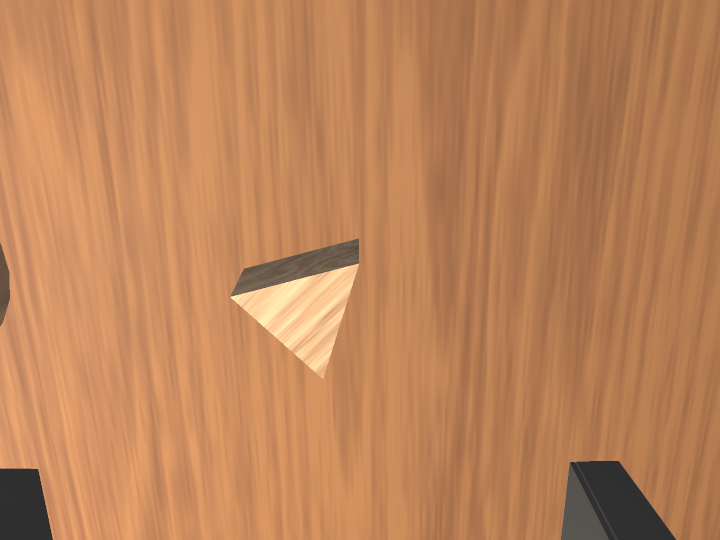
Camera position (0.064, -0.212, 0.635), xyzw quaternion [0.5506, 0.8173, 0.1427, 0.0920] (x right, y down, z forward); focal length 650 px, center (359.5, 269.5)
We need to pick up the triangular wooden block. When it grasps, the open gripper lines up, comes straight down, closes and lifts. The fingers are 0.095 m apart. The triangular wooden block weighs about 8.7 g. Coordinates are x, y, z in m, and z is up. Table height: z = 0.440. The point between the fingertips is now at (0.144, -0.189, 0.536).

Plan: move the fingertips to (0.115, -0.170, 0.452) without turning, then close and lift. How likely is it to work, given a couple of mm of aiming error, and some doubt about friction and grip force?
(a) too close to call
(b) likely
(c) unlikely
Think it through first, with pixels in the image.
Open fingertips: (259, 266) and (578, 262)
Their height above the table: 0.012 m
Way in: a finger hits the triangular wooden block at (253, 316).
Answer: c

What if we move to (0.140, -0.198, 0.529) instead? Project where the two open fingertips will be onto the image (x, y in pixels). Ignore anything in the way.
(23, 460) and (520, 454)

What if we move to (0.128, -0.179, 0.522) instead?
(146, 421) and (619, 415)
